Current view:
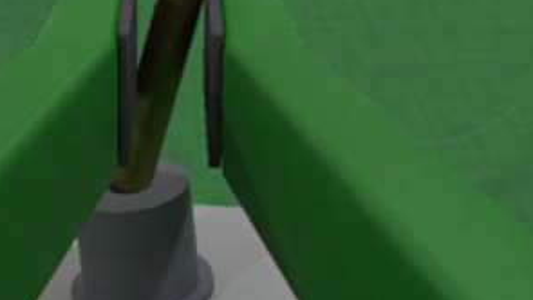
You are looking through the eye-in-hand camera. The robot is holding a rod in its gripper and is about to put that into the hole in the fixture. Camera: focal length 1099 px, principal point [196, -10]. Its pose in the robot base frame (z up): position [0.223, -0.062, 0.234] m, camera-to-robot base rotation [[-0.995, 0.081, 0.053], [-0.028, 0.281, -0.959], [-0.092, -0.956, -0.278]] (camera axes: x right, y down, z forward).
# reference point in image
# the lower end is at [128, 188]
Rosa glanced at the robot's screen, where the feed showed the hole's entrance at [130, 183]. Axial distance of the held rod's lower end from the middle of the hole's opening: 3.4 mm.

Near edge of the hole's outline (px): [131, 193]
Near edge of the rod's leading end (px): [128, 193]
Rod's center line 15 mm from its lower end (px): [154, 93]
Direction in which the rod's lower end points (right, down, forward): [-0.25, 0.90, 0.35]
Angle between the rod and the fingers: 87 deg
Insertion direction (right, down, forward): [0.09, 0.96, 0.28]
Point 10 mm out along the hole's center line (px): [122, 120]
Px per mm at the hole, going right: 6.9
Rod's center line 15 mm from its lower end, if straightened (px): [115, 86]
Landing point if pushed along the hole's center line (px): [130, 210]

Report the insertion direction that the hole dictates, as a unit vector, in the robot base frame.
[0.00, 0.00, -1.00]

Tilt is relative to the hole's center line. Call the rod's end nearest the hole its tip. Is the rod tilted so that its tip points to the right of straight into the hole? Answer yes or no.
no

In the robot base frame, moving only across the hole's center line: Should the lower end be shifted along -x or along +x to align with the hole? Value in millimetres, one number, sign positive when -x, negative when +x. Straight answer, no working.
-0.8

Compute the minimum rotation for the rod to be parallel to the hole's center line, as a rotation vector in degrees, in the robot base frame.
[4, 20, 0]

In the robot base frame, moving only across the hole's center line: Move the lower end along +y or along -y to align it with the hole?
-y

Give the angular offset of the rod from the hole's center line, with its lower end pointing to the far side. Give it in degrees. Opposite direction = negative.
+7

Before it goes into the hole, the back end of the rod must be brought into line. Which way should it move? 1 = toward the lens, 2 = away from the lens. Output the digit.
2

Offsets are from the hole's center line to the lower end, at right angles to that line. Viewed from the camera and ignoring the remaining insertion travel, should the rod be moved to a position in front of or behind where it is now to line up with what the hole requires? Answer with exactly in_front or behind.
behind

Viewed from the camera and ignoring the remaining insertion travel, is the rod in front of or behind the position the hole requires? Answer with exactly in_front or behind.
in_front
